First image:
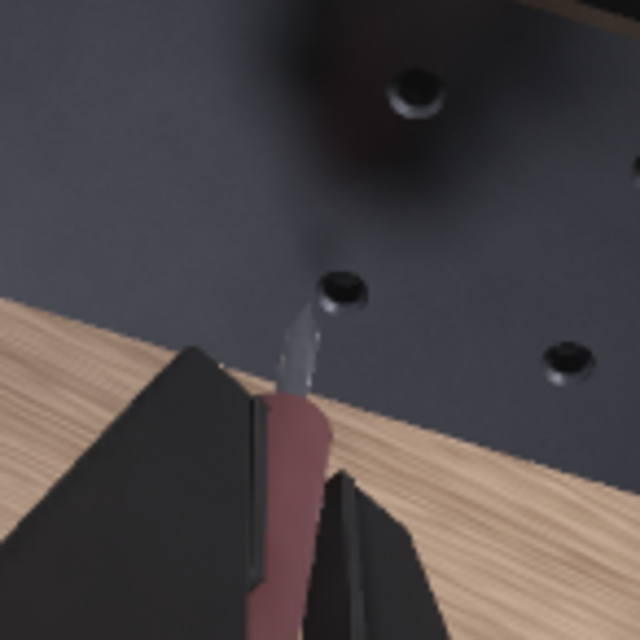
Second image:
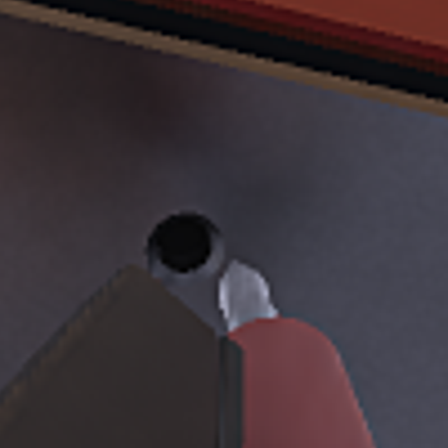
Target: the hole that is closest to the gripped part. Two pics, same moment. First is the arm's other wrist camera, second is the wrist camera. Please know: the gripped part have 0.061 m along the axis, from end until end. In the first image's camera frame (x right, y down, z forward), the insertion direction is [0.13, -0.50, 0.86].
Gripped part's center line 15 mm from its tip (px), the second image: (261, 353)
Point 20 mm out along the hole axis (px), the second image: (217, 366)
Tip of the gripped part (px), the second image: (234, 264)
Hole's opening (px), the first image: (342, 293)
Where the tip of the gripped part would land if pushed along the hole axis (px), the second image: (229, 248)
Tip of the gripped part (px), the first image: (308, 306)
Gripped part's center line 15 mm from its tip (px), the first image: (289, 399)
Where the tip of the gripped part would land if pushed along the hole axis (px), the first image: (312, 290)

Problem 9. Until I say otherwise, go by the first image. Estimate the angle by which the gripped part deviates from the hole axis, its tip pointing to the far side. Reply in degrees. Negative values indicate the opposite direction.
0
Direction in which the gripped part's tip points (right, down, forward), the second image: [-0.13, -0.26, 0.96]
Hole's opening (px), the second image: (185, 249)

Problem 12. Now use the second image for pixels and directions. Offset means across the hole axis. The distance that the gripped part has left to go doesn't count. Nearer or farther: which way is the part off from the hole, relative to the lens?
Farther

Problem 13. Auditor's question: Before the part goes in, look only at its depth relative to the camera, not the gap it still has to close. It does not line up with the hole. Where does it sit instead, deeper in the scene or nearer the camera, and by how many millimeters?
Deeper in the scene, 1 mm
